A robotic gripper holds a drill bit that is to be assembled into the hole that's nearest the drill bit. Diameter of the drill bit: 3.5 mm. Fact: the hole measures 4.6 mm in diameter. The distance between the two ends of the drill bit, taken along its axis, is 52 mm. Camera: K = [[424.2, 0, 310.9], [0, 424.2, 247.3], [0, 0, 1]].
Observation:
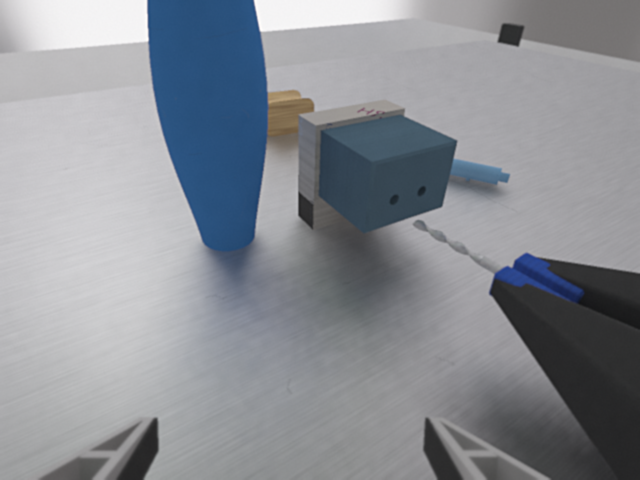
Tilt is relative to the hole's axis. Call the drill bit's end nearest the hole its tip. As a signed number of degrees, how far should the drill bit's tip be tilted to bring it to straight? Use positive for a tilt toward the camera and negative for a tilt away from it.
-4°
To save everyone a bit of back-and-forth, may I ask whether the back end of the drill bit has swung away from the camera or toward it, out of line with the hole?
Away
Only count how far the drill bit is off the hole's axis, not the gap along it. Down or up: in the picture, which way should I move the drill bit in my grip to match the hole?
up
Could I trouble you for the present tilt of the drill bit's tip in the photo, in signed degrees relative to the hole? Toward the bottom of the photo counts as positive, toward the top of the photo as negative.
+4°
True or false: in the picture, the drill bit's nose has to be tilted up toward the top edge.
True
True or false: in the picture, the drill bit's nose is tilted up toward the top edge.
False
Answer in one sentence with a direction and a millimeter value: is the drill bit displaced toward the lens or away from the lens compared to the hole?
It is displaced 2.3 mm away from the lens.
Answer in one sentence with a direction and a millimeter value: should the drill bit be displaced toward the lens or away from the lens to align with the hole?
It should be displaced 2.3 mm toward the lens.
